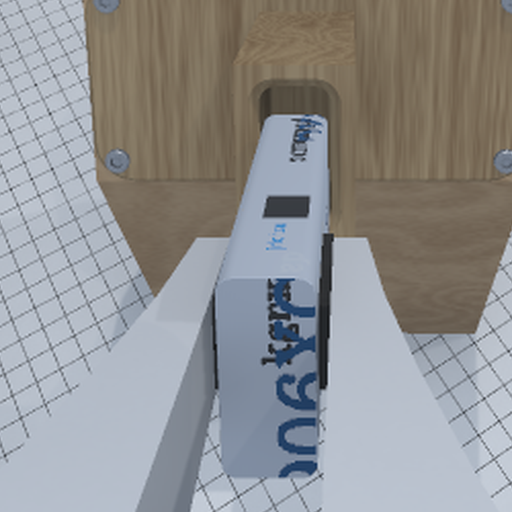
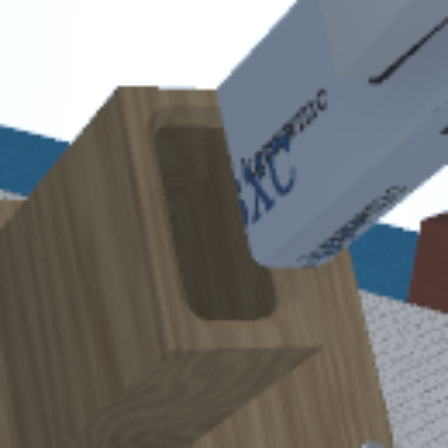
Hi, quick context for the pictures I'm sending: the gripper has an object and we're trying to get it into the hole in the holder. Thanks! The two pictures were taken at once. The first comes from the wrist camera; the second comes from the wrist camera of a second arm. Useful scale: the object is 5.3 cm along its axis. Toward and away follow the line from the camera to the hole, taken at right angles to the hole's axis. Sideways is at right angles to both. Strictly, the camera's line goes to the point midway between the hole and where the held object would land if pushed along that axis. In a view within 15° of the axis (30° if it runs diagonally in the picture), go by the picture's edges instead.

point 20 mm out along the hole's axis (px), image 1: [287, 207]
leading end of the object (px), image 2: [272, 173]
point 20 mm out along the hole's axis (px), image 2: [302, 138]
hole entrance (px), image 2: [222, 215]
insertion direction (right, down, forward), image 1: [0.00, -0.24, 0.97]
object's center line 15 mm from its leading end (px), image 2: [337, 111]

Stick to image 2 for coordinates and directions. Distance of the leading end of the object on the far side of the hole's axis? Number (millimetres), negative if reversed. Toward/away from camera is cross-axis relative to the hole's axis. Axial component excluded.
0.9

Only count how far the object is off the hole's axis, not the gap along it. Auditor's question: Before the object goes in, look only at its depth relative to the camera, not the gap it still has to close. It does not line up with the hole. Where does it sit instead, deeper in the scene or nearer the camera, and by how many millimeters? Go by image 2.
Deeper in the scene, 0.9 mm
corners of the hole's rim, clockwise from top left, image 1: [257, 89], [330, 89], [331, 228], [261, 227]
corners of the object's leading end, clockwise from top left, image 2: [213, 81], [289, 85], [330, 266], [253, 266]
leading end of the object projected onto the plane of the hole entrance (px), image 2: [229, 214]
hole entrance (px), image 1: [295, 159]
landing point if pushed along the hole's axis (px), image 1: [300, 159]
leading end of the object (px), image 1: [297, 183]

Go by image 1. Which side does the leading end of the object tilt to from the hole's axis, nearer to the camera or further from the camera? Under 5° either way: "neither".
neither

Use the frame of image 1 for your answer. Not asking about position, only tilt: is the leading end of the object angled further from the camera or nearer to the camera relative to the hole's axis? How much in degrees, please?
0.0°
